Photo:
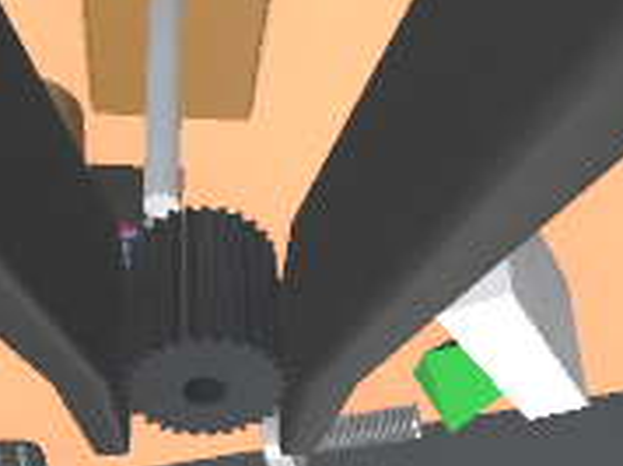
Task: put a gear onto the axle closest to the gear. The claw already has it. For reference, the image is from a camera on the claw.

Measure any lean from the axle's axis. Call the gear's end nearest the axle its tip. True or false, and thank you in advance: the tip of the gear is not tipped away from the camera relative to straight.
False
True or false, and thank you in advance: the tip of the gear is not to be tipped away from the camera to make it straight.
True
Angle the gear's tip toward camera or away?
toward
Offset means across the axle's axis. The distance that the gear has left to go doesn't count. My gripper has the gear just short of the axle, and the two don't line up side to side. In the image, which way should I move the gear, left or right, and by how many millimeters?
Left, 6.3 mm
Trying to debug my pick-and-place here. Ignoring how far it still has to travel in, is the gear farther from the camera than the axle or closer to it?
Closer
